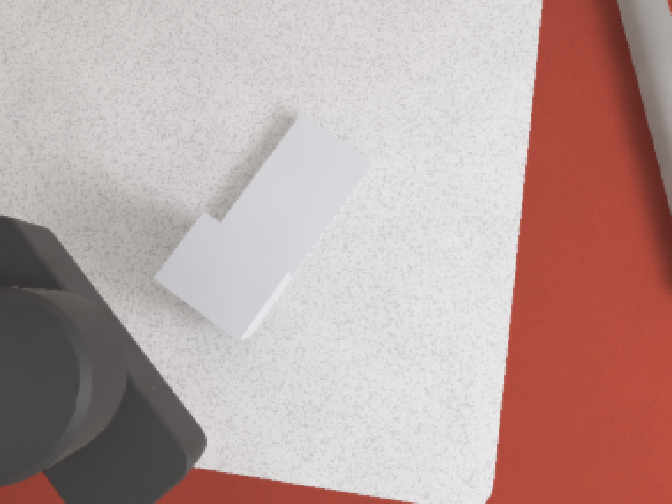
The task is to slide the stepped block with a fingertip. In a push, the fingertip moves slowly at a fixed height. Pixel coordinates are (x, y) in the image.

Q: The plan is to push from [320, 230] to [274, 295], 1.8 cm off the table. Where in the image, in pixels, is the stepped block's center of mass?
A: [246, 257]

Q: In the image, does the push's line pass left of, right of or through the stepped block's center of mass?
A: Right of it

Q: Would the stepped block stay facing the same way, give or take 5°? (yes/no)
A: no
